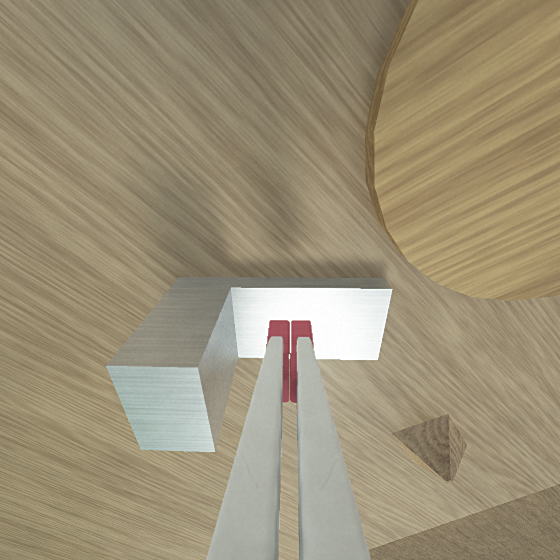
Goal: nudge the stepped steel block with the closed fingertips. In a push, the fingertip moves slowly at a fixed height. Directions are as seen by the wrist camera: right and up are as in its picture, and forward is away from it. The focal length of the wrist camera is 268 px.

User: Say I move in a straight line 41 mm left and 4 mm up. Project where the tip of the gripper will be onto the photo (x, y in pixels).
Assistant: (194, 321)

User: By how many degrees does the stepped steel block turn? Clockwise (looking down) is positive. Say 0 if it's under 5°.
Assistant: -16
